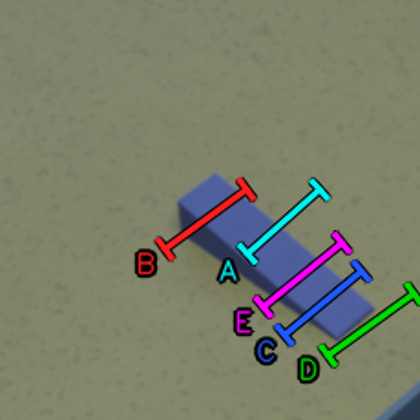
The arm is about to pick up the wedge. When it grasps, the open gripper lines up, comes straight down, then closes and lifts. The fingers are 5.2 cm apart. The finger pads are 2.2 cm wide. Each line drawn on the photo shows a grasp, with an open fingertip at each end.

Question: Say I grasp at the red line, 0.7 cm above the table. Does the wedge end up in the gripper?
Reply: Yes
